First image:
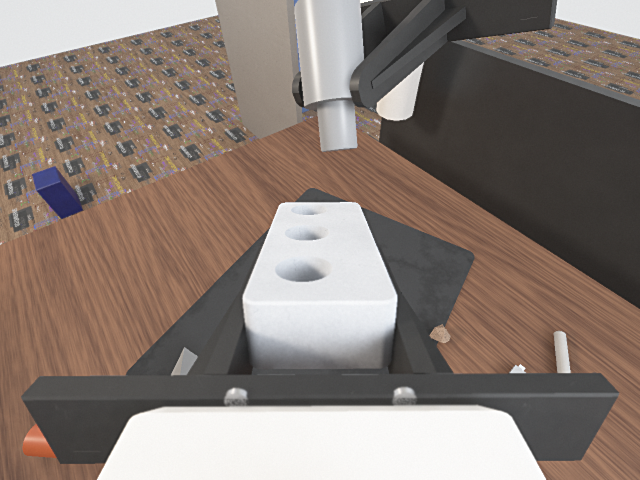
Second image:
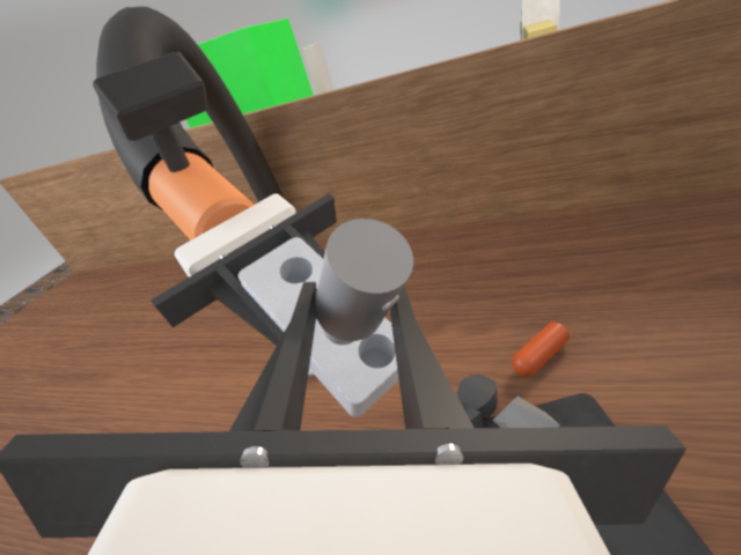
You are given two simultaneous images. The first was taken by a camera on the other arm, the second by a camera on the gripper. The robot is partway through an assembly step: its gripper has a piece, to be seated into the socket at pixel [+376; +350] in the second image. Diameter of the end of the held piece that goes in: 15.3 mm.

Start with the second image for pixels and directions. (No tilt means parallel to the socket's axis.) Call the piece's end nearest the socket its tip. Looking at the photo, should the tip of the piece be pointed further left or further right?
It should be pointed further right.
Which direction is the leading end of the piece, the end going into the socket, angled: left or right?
left
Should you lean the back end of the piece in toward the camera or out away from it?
away
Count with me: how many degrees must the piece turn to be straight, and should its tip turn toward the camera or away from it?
3 degrees, toward the camera.
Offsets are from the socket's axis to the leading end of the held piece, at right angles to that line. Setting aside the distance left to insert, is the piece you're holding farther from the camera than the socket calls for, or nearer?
Nearer
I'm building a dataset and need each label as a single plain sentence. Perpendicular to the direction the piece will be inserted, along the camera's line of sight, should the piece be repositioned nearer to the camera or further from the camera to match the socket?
It should be repositioned further from the camera.
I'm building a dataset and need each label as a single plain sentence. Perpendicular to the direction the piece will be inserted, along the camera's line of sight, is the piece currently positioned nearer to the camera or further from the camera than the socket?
It is positioned nearer to the camera.
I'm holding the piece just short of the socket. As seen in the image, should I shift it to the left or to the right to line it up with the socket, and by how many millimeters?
To the right, 15.6 mm
